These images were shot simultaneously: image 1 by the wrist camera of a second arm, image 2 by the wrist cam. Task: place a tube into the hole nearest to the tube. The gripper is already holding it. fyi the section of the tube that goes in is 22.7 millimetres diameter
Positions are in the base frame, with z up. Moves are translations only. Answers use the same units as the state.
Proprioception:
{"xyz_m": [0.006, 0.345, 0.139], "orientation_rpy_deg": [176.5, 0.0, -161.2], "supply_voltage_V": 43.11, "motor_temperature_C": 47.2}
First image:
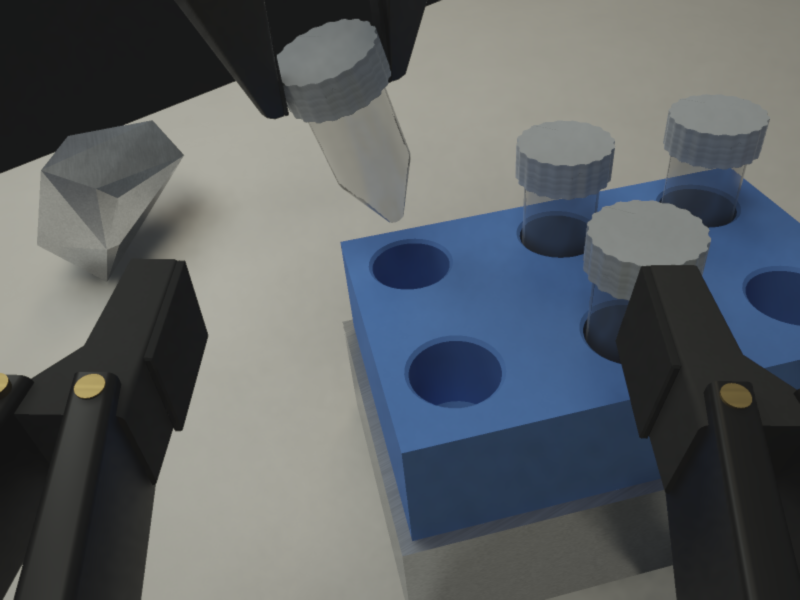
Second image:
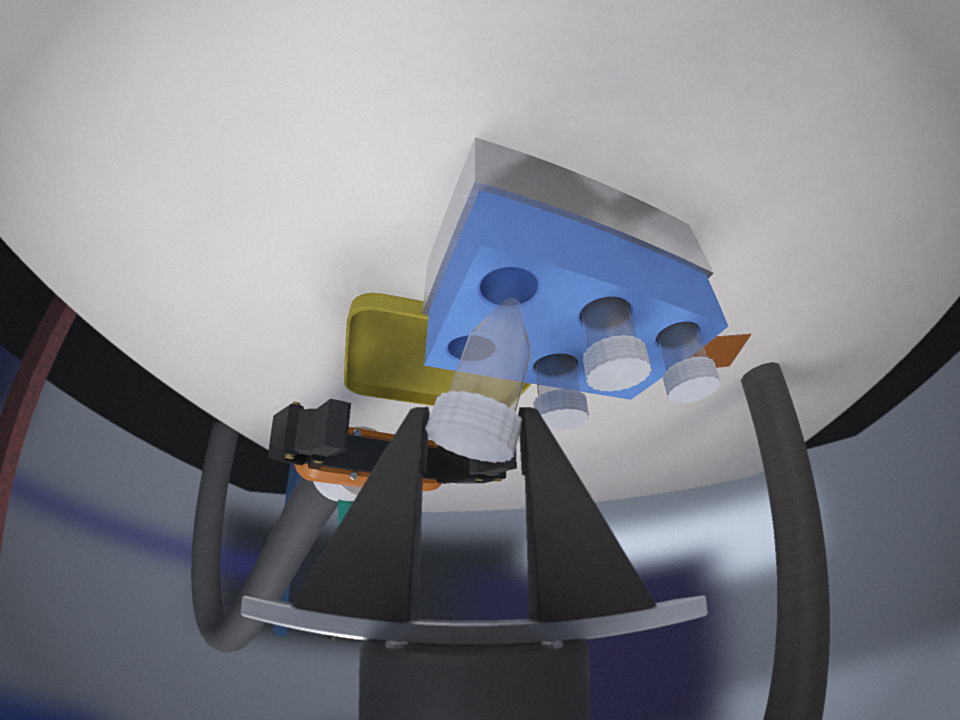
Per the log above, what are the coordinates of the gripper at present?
[0.006, 0.345, 0.139]
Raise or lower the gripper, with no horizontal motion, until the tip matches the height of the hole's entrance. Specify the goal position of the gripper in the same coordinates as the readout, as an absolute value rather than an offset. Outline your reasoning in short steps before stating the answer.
Now at [0.006, 0.345, 0.139]
Move by [0.000, 0.000, -0.014]
x: 0.006 + 0.000 = 0.006
y: 0.345 + 0.000 = 0.345
z: 0.139 - 0.014 = 0.125
Final answer: [0.006, 0.345, 0.125]
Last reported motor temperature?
47.2 C
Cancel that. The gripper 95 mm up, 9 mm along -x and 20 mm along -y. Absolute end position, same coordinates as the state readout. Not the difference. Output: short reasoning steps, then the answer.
Now at [0.006, 0.345, 0.139]
Move by [-0.009, -0.020, 0.095]
x: 0.006 - 0.009 = -0.003
y: 0.345 - 0.020 = 0.325
z: 0.139 + 0.095 = 0.234
Final answer: [-0.003, 0.325, 0.234]
